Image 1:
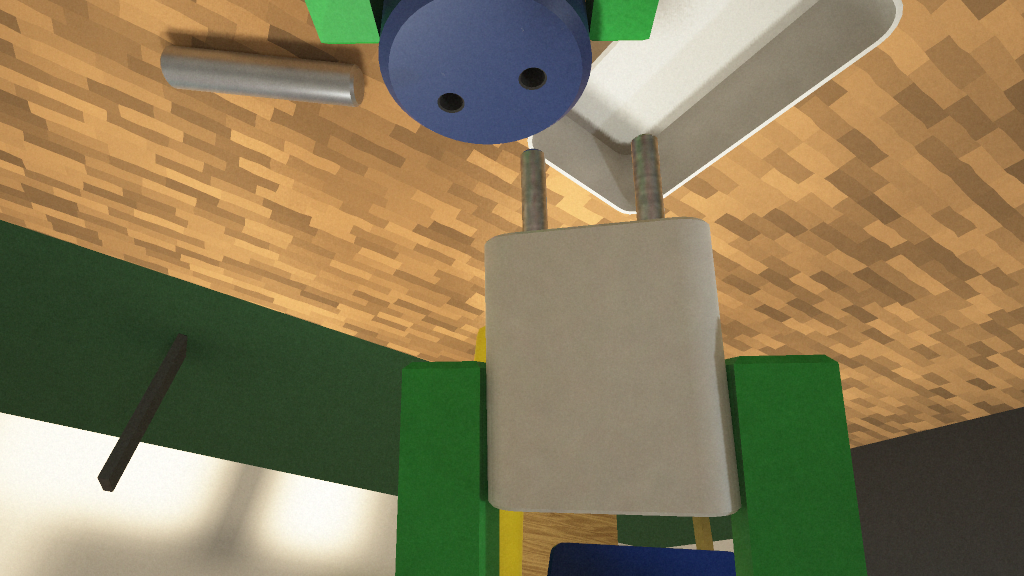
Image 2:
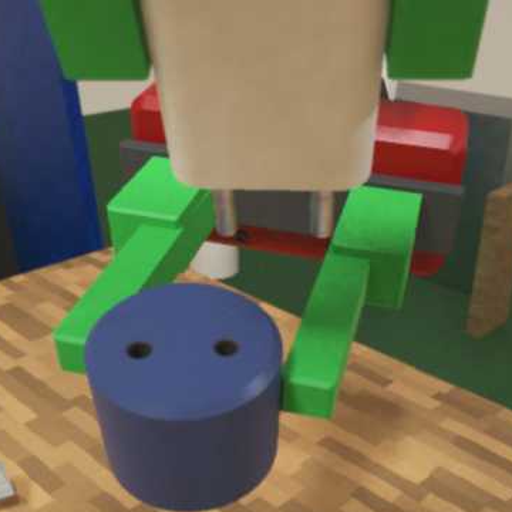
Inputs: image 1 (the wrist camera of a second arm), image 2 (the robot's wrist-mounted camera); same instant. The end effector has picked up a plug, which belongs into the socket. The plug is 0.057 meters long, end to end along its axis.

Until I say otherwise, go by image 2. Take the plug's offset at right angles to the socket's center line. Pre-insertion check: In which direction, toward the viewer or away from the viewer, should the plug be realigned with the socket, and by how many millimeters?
Toward the viewer, 6.7 mm
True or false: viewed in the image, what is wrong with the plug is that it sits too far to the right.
True
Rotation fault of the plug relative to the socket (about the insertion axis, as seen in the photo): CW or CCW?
CW
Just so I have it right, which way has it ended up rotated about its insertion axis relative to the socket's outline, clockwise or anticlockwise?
Clockwise
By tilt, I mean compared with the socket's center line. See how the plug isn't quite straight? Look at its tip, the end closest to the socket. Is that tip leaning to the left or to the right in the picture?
Right
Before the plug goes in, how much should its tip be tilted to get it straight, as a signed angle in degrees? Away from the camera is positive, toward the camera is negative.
-11°
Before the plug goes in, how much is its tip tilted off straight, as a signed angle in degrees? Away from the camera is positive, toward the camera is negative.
+11°
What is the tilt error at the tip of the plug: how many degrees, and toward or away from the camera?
11° away from the camera
